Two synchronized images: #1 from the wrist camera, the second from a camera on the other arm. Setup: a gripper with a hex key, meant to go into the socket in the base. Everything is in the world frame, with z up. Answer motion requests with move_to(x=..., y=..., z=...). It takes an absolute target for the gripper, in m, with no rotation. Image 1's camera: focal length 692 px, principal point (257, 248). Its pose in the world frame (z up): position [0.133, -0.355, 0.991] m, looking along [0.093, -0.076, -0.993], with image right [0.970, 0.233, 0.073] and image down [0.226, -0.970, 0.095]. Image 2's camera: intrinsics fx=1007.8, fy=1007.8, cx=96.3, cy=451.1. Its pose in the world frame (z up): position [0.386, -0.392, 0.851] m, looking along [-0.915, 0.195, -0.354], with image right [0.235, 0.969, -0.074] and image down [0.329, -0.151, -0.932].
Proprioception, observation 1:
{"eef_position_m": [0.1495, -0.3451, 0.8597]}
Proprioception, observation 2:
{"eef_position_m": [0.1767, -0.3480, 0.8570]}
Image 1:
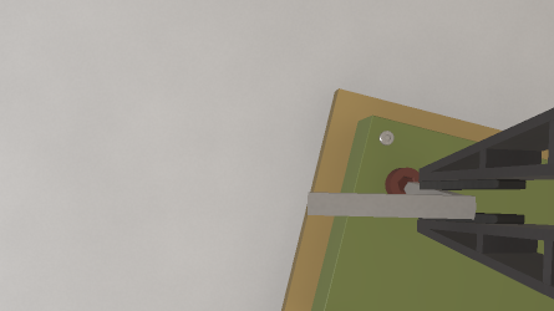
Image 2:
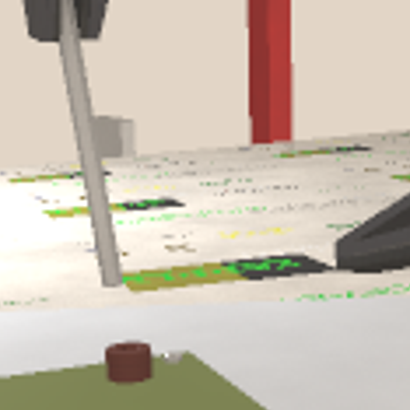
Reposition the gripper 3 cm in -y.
move_to(x=0.1767, y=-0.3780, z=0.8570)

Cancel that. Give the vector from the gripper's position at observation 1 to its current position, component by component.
[0.0272, -0.0029, -0.0027]
